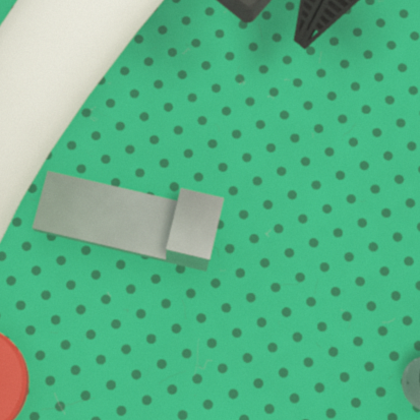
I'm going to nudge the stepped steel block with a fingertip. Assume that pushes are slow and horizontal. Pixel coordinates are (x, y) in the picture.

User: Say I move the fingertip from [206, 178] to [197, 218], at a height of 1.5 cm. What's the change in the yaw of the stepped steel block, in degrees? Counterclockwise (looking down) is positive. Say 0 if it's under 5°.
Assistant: -9

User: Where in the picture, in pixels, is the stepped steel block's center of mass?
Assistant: [157, 224]

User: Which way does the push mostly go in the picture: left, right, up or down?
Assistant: down
